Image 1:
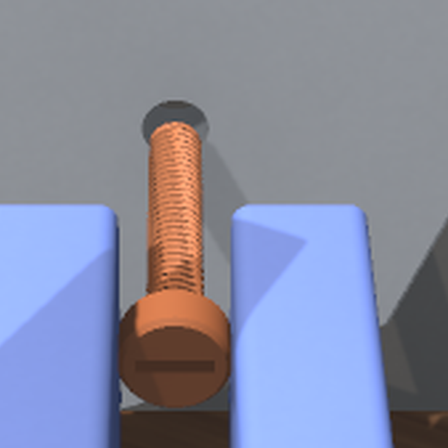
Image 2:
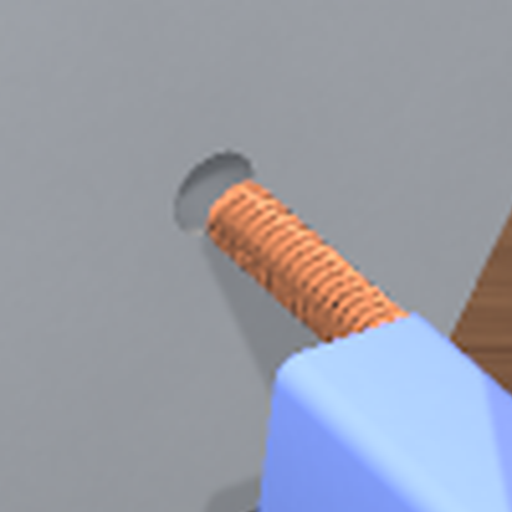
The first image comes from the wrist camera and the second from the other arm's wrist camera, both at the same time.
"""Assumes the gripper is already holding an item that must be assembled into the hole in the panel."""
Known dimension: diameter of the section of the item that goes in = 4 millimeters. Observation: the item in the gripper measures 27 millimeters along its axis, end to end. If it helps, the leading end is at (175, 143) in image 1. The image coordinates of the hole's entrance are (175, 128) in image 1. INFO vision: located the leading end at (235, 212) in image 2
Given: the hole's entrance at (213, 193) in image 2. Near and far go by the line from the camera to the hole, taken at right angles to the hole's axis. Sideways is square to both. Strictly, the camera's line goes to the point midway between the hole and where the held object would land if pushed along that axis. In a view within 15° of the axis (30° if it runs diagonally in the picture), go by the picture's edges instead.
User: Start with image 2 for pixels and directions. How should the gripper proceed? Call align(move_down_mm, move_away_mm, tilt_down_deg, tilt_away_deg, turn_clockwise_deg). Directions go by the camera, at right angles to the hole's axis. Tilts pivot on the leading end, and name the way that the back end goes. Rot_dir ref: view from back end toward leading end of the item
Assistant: align(0.0, 0.0, 0, 0, 0)
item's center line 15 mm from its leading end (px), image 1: (175, 260)
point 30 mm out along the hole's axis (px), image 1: (175, 377)
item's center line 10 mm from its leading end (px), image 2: (348, 314)
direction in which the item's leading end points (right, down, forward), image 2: [-0.51, -0.46, 0.72]
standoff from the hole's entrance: 0.0020 m
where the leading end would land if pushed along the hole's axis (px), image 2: (213, 192)
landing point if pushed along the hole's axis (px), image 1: (175, 128)
